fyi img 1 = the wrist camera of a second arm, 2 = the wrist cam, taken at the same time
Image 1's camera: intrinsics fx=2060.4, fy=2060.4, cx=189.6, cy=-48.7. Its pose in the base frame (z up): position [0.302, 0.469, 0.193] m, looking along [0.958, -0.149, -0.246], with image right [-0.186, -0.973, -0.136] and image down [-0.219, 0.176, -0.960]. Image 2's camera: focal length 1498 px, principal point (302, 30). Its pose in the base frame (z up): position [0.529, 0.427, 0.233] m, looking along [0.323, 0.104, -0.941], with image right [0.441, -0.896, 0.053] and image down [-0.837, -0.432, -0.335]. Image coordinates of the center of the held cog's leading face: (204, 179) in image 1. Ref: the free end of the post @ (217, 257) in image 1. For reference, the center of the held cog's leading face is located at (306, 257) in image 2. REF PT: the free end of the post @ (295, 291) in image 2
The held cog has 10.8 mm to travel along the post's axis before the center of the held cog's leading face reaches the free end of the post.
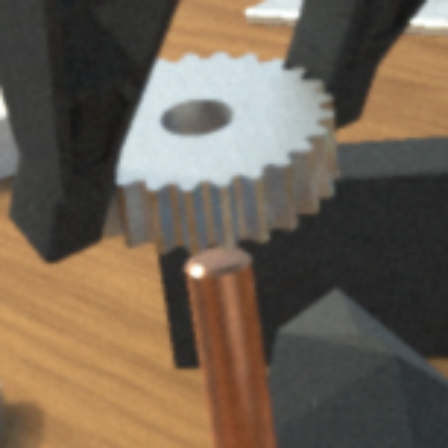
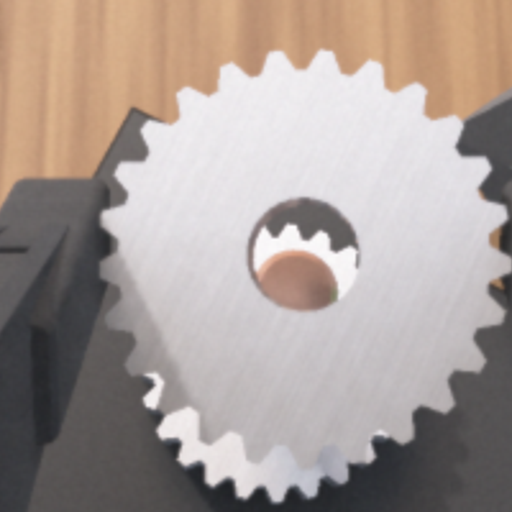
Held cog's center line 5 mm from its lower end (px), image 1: (200, 146)
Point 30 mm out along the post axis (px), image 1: (187, 44)
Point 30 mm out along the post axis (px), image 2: (313, 226)
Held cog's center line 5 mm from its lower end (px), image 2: (305, 256)
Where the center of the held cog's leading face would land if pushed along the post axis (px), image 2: (300, 278)
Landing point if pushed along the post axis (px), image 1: (215, 254)
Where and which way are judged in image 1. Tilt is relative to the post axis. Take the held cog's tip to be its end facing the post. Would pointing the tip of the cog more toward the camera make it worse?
No
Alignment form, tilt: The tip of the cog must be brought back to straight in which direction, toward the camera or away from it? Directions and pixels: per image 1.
The tip must be brought back 10.6° toward the camera.
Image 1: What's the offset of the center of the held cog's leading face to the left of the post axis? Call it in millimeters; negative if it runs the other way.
0.2
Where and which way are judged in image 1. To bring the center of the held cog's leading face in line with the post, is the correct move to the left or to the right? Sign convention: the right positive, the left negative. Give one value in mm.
0.2
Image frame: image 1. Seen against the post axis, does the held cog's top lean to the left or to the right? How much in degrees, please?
1.1 degrees right
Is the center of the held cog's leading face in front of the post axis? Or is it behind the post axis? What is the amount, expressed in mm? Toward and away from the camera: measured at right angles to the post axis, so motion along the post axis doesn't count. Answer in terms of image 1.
1.3 mm behind
